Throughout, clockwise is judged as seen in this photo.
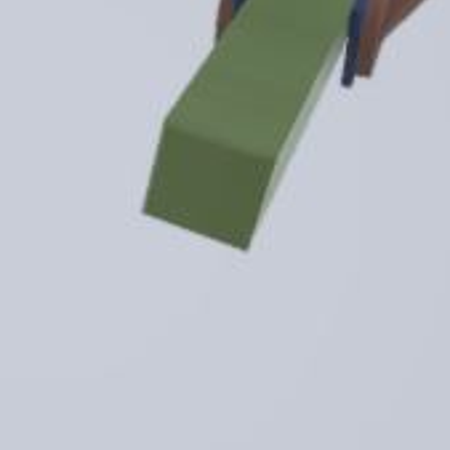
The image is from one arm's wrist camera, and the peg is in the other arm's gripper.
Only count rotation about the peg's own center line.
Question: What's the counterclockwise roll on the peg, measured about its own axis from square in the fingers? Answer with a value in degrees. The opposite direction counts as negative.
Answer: -9
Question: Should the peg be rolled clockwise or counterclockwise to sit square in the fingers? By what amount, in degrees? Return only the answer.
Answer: 9° counterclockwise
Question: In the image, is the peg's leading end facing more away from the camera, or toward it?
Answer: Toward
